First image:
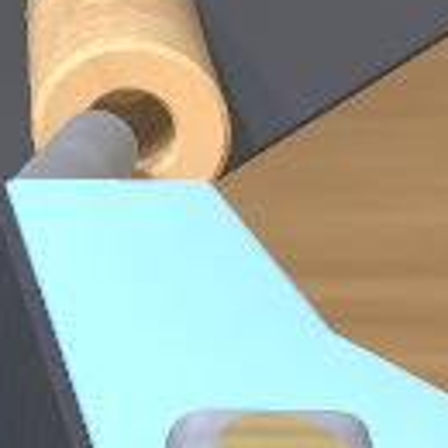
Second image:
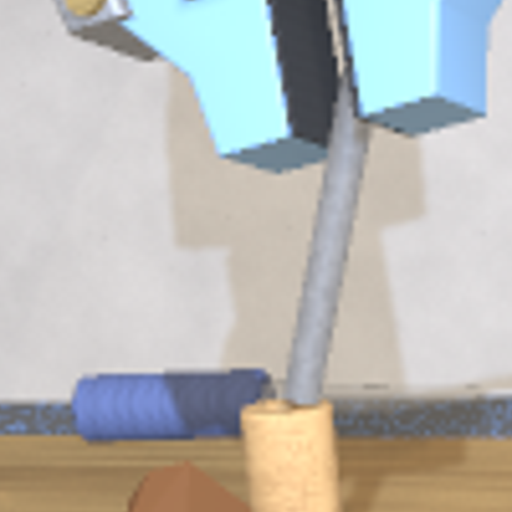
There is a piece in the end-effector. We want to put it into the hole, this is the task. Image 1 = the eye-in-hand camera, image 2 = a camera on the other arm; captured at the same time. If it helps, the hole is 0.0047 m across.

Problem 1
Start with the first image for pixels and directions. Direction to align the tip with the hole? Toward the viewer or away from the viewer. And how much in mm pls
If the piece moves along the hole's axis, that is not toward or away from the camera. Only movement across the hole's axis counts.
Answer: 0.3 mm toward

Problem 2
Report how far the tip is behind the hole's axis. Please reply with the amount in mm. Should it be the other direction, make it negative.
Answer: 0.3

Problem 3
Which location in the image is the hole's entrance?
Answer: (130, 133)

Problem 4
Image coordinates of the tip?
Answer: (98, 147)

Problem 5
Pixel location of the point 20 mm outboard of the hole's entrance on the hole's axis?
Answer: (156, 274)

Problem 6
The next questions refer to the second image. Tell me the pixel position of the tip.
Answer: (301, 398)

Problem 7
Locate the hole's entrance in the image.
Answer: (285, 406)

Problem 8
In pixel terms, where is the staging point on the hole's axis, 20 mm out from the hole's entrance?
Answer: (268, 229)

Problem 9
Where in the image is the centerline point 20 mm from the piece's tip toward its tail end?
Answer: (333, 227)

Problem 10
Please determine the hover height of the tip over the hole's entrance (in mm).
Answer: 0.8

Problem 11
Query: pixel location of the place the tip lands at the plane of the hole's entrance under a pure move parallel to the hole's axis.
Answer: (301, 404)

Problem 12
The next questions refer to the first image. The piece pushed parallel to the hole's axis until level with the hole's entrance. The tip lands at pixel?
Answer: (98, 142)
